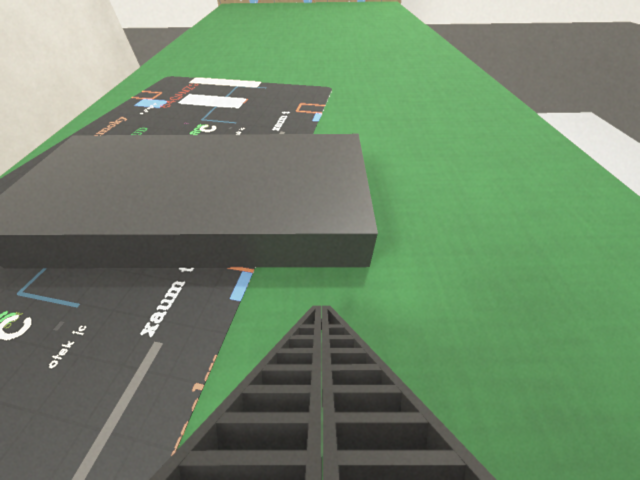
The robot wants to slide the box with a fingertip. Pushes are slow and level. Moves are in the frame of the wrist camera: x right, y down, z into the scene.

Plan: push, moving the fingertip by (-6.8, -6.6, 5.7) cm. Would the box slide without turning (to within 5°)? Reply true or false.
false

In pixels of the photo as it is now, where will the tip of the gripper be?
(220, 192)

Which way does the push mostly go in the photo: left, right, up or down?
up

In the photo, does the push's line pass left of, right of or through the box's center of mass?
Right of it
